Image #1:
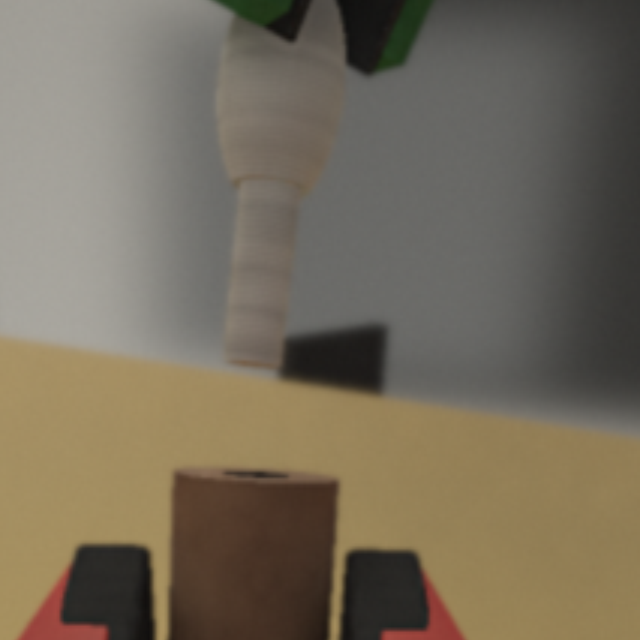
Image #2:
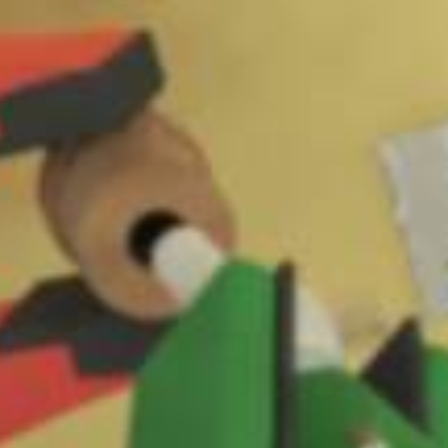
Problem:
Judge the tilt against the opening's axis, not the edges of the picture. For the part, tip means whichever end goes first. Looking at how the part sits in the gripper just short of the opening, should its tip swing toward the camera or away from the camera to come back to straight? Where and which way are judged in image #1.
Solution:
Its tip should swing 4° away from the camera.

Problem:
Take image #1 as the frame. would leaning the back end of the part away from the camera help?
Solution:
no

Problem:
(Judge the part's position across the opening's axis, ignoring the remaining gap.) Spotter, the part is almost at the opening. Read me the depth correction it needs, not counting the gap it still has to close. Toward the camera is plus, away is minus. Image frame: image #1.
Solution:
+0.7 mm

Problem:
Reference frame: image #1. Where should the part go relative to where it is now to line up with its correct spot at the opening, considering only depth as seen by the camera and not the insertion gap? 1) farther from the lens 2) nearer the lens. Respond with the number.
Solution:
2

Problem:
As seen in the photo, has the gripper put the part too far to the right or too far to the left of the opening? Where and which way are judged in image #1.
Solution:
It has put it too far to the left.

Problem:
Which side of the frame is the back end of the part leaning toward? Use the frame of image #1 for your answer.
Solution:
Right
